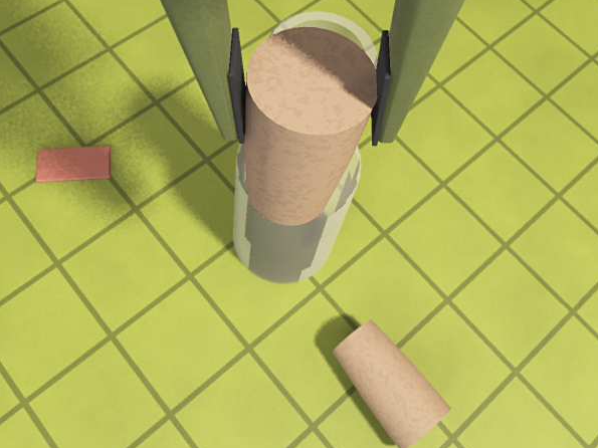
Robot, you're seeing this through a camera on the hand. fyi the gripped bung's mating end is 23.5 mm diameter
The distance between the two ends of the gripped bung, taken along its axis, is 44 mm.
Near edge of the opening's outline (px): (314, 92)
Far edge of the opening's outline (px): (329, 21)
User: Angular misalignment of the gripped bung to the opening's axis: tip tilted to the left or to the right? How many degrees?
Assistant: Left, 1°
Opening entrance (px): (321, 55)
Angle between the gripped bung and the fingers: 7°
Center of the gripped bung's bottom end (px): (288, 187)
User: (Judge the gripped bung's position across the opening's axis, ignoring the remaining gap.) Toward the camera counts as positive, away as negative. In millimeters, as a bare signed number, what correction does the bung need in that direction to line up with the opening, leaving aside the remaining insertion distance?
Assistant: -41.5
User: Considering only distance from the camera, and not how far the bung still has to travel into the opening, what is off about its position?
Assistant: It is too close to the camera
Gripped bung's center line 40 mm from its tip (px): (310, 89)
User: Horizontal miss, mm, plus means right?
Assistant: -1.4 mm
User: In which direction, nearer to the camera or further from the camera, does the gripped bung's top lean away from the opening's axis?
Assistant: Further
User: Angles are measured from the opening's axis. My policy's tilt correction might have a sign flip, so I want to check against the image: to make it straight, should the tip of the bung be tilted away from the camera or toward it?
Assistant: The tip should be tilted away from the camera.
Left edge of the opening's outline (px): (278, 46)
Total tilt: 3°
